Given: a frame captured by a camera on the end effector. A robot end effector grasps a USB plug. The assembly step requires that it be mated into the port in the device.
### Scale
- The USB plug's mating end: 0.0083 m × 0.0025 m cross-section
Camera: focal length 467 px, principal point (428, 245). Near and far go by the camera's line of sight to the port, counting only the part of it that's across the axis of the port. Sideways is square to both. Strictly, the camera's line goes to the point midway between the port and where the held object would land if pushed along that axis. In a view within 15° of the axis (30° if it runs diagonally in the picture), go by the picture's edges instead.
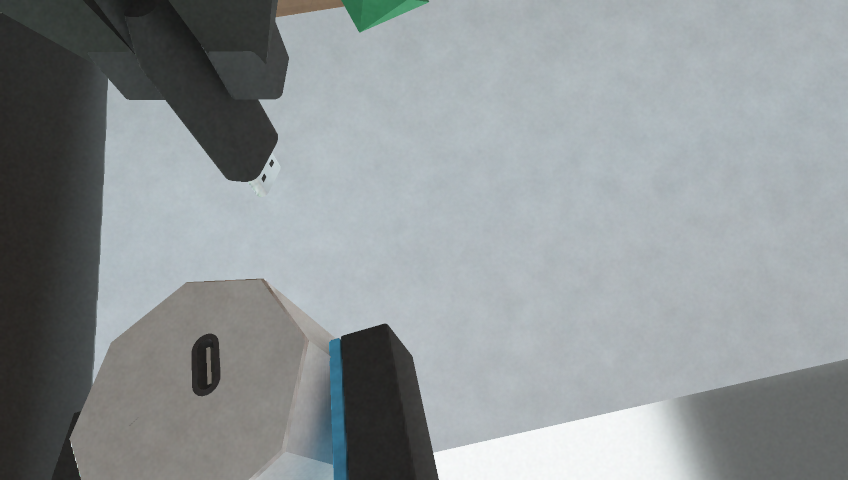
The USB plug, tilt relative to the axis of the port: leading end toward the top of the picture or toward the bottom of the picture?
down
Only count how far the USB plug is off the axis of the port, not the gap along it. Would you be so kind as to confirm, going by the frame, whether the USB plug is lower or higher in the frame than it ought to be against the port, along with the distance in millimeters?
Higher, 31 mm
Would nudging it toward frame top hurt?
Yes
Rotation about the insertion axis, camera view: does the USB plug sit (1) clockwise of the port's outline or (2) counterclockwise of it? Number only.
1
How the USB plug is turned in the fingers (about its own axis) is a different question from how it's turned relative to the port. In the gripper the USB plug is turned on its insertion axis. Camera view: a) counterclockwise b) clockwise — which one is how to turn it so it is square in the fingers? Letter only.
a
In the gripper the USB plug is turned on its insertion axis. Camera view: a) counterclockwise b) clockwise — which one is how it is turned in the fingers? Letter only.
b
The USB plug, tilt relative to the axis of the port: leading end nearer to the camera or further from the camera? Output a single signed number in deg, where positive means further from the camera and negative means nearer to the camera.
4.2
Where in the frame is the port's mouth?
(205, 363)
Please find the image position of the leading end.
(269, 181)
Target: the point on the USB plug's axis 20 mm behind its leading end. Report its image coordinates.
(216, 101)
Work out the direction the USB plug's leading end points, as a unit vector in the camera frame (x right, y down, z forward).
[0.14, 0.53, 0.84]
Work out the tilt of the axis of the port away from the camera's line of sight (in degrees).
42.4
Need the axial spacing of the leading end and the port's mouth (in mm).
3
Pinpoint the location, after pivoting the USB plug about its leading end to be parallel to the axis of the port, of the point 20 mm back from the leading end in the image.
(204, 104)
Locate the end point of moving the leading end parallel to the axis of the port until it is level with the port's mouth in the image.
(276, 189)
